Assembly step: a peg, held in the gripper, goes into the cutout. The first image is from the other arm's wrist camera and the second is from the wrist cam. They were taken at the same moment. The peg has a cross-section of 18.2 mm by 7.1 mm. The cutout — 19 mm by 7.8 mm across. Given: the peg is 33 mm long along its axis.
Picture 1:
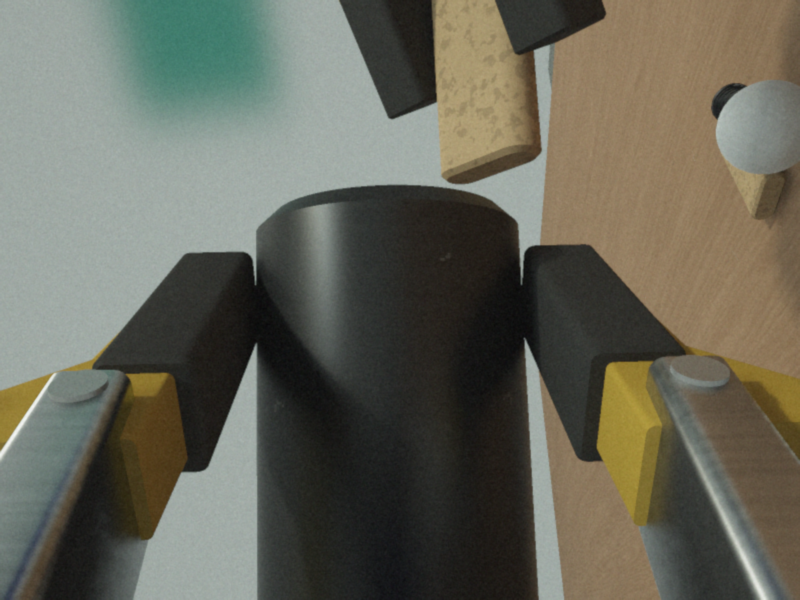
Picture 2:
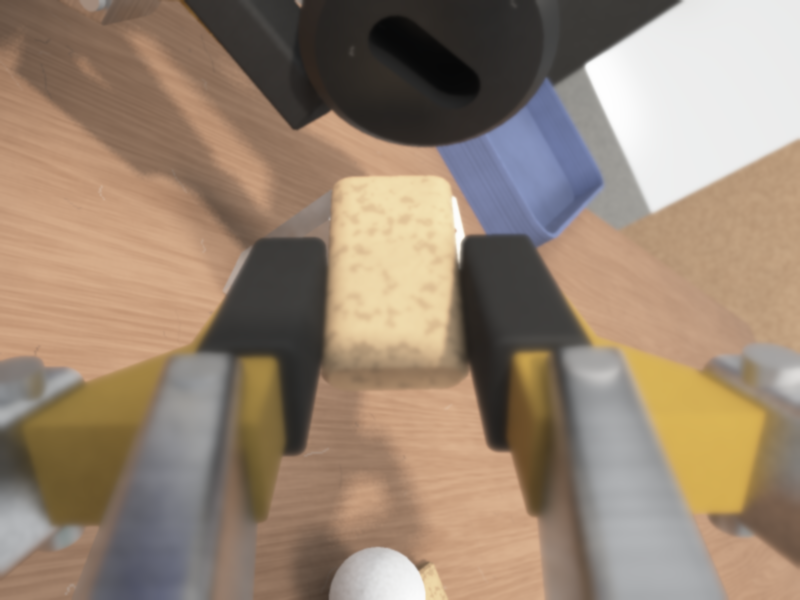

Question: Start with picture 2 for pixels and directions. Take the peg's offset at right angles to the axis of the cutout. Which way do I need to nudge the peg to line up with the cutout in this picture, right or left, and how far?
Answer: Right, 5 mm
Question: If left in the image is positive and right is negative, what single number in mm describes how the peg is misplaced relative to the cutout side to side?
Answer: +5 mm
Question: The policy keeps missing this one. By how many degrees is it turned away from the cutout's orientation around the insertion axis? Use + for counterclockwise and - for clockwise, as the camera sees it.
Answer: 40.8°
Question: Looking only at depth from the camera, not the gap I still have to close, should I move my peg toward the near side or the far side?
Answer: Toward the near side.
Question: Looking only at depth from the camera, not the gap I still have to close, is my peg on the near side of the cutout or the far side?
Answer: It's on the far side.
